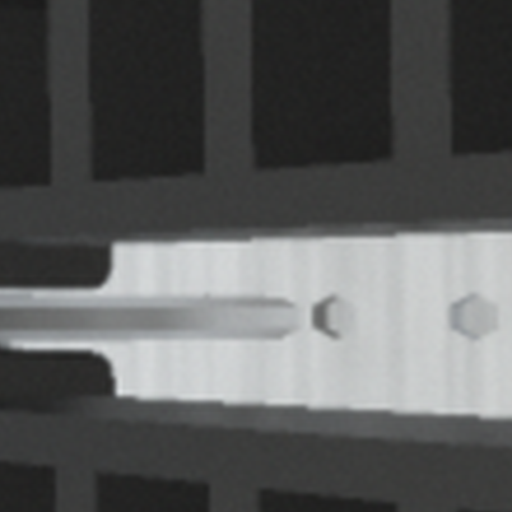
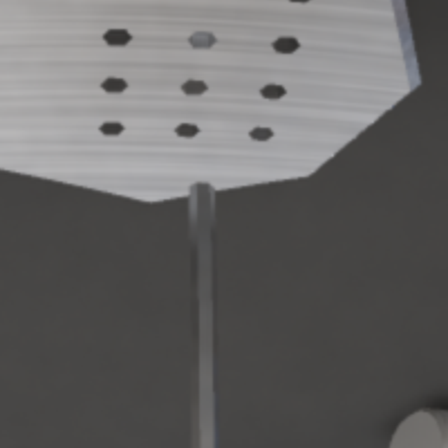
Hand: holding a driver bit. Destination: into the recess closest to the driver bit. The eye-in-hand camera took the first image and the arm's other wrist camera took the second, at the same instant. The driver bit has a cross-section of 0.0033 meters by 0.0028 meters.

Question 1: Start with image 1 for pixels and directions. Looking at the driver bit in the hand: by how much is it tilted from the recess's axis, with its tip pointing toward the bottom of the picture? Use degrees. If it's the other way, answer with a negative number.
1

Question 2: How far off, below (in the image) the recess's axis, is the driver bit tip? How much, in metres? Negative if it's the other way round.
0.0000

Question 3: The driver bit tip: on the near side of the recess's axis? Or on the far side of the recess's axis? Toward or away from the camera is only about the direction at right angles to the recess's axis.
Near side

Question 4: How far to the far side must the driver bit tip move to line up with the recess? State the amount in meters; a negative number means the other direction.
0.0014

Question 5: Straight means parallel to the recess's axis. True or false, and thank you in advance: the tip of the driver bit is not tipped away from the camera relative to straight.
True
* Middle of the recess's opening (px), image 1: [334, 316]
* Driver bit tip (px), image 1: [283, 317]
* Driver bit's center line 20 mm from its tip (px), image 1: [139, 318]
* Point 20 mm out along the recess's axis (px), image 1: [252, 319]
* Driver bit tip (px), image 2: [201, 185]
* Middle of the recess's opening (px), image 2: [194, 87]
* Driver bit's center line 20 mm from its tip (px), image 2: [204, 334]
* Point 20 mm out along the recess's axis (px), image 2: [202, 208]
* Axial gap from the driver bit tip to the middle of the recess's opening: 0.0173 m
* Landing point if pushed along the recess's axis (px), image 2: [194, 81]
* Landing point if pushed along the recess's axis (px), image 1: [352, 315]
